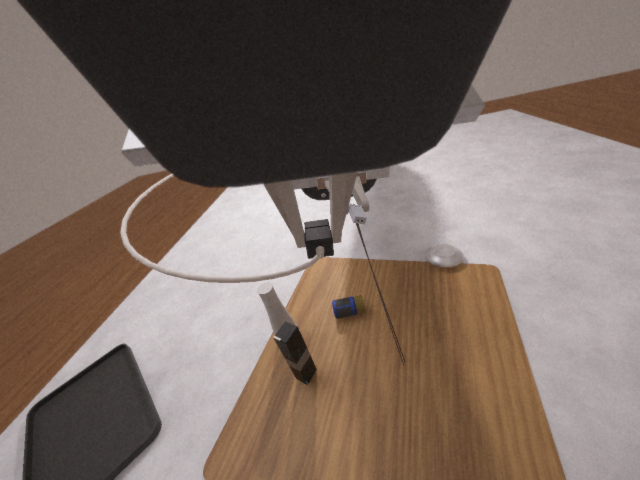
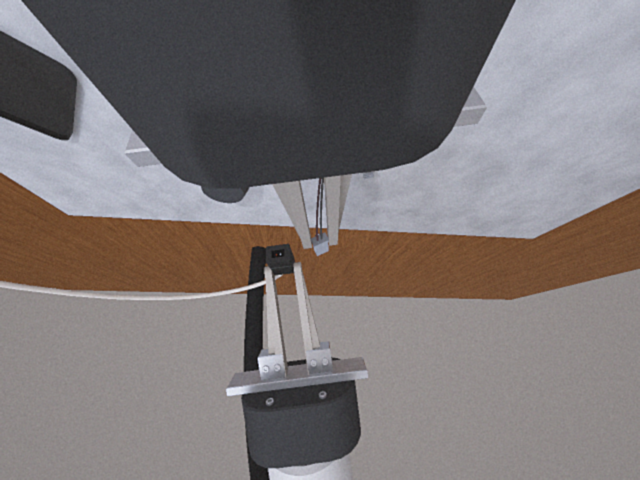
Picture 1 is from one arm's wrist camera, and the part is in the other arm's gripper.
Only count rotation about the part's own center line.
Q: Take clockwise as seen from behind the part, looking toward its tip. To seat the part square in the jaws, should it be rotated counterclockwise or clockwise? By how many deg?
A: 18 degrees clockwise

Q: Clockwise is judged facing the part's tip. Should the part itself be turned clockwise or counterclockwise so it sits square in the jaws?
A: Counterclockwise

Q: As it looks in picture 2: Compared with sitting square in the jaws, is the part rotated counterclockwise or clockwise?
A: Counterclockwise

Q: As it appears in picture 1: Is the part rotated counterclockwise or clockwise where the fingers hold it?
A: Clockwise
